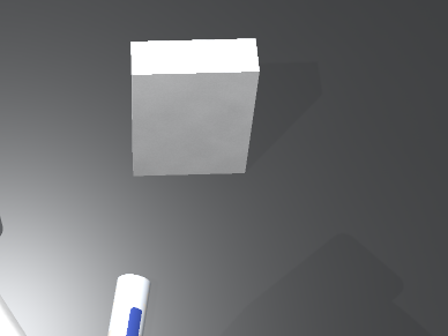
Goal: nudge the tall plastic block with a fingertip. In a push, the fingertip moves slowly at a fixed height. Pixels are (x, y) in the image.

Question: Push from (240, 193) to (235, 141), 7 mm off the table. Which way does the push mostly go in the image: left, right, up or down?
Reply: up

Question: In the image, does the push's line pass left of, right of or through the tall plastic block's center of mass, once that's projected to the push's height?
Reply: Right of it

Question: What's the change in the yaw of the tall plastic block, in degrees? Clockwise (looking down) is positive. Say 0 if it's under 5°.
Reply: -26
